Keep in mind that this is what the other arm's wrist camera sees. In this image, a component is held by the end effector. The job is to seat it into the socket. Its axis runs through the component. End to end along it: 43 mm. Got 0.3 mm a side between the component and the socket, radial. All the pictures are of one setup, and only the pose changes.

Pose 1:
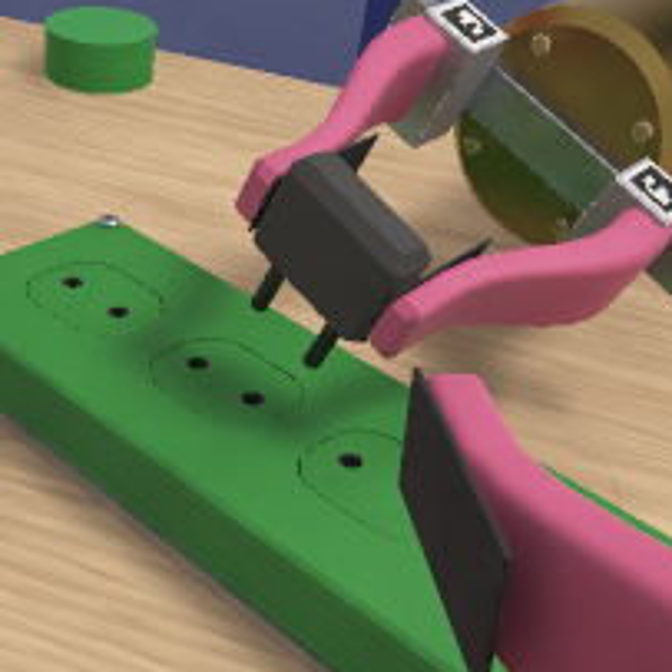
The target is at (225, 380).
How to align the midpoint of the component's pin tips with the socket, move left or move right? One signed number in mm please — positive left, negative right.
12.4
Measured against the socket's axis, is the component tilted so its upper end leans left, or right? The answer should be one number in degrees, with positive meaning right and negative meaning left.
17
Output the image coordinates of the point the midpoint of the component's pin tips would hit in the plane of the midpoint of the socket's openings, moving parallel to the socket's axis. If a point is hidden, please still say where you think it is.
(276, 385)

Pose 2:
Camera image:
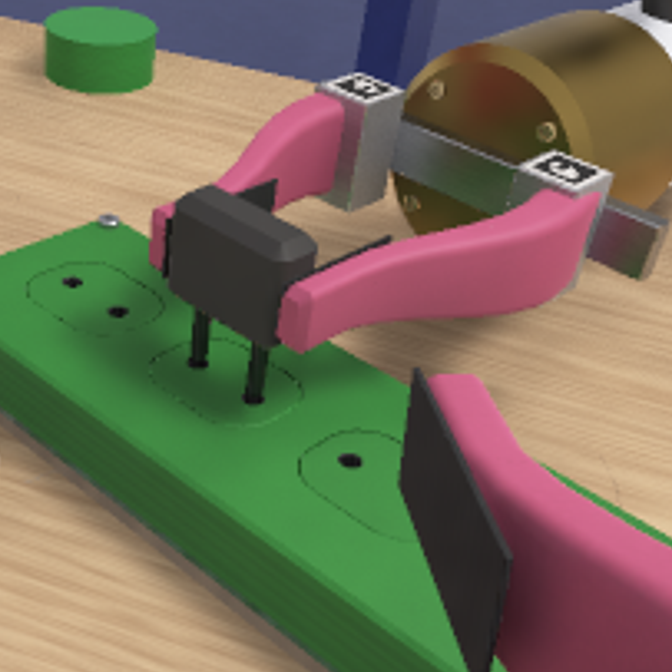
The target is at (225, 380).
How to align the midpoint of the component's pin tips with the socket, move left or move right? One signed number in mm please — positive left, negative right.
0.0
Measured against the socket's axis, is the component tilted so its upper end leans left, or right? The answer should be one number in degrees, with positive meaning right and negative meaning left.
0
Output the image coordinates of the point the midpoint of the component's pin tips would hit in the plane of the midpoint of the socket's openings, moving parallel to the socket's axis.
(225, 380)

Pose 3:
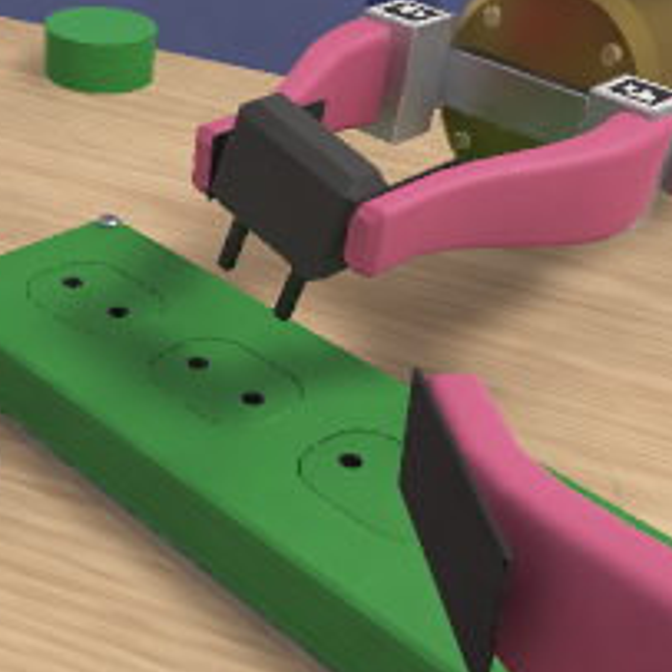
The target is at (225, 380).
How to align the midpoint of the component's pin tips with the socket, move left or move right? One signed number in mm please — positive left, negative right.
3.9
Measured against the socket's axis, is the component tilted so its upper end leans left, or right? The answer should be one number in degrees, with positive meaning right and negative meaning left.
12
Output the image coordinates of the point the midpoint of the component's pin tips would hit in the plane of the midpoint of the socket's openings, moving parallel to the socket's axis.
(242, 371)

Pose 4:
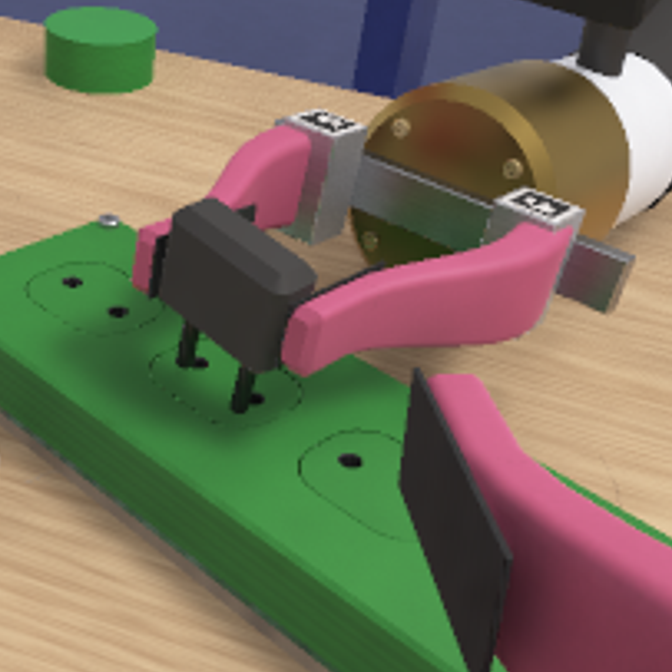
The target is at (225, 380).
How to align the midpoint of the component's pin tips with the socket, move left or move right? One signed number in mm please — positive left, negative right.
-3.3
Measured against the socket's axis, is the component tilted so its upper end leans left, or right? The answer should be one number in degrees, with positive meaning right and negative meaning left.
5
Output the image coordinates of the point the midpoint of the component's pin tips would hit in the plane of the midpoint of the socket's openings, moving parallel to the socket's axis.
(209, 393)

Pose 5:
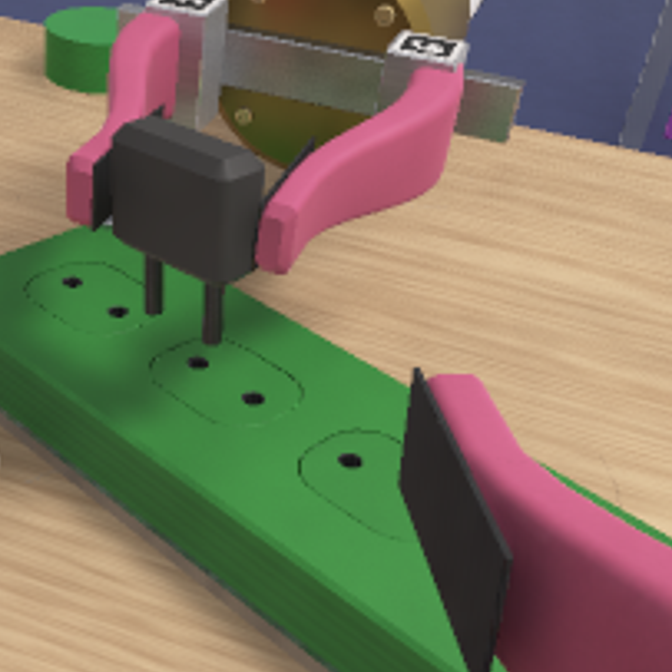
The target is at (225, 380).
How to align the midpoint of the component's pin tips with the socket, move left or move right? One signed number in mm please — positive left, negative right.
-11.3
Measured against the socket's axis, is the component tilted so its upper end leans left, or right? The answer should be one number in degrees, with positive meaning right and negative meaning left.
-4
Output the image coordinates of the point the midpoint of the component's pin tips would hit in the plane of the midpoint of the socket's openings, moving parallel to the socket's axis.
(174, 407)

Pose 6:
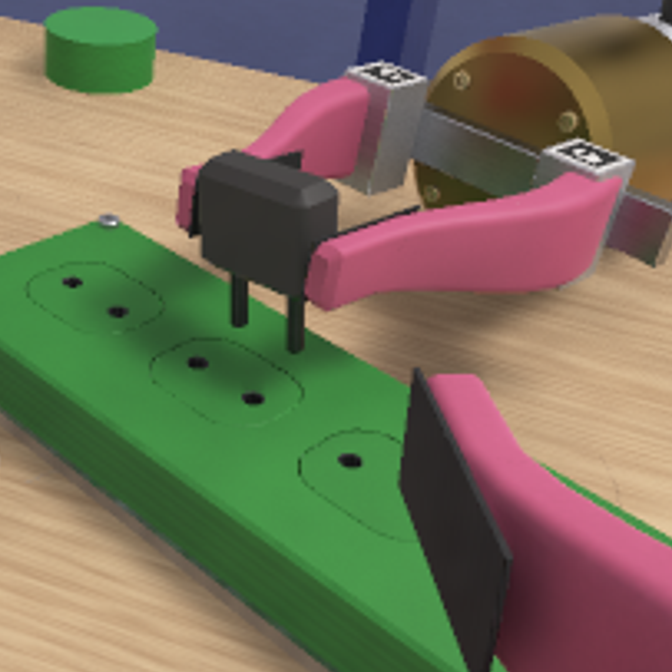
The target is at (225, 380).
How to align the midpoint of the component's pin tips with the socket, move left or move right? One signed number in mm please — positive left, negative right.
8.6
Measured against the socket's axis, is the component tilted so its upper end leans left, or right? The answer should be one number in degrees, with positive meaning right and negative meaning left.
-7
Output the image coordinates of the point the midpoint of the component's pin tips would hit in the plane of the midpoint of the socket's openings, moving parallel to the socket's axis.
(262, 360)
